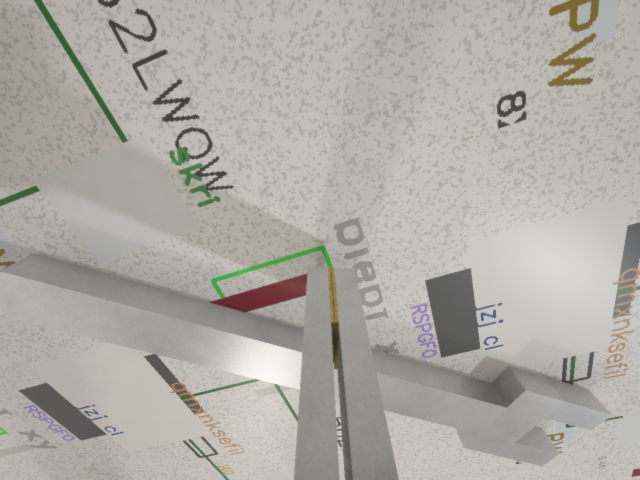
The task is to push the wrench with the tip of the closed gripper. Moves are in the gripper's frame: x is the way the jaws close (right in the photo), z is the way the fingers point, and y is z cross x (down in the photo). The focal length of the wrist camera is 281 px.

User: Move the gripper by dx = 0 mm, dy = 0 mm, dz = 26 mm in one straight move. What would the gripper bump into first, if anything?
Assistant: The table

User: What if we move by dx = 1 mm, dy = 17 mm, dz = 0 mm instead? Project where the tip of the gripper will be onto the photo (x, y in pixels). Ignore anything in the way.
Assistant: (332, 321)

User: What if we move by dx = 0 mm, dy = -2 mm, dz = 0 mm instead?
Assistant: (330, 284)
